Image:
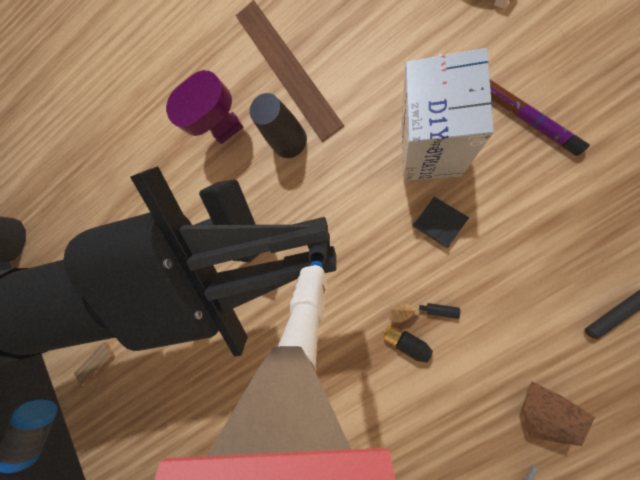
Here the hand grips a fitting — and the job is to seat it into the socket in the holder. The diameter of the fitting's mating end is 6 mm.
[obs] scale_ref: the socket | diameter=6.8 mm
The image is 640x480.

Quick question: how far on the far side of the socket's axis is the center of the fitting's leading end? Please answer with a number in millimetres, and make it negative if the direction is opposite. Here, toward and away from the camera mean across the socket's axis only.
2.2
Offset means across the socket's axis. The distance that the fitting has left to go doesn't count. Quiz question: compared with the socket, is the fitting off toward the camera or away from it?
Away from it
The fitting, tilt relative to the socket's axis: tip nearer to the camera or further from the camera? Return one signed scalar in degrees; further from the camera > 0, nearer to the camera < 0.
3.9
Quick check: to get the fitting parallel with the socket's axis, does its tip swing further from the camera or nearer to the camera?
nearer
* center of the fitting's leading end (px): x=316, y=265
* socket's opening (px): x=317, y=258
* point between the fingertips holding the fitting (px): x=287, y=364
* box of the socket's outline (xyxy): [310, 252, 324, 264]
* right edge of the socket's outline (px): x=324, y=259
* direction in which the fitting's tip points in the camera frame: [0.10, -0.39, 0.92]
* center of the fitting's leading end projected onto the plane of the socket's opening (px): x=317, y=262
